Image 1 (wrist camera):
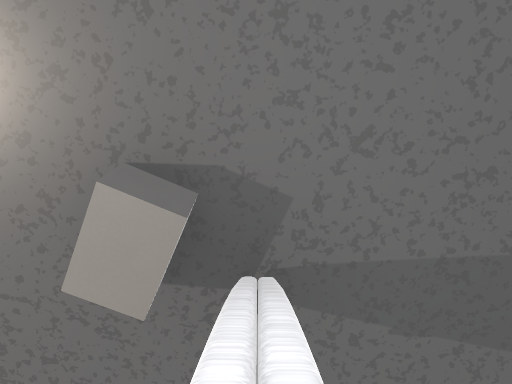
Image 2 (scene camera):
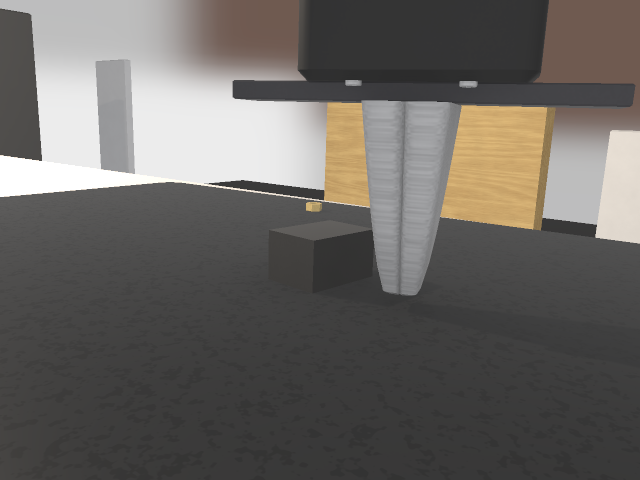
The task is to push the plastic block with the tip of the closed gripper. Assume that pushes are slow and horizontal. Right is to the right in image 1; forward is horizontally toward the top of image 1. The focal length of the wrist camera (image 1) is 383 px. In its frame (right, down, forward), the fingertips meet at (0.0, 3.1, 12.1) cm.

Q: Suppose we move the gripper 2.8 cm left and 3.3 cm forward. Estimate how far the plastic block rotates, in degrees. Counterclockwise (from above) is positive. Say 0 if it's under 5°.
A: 43
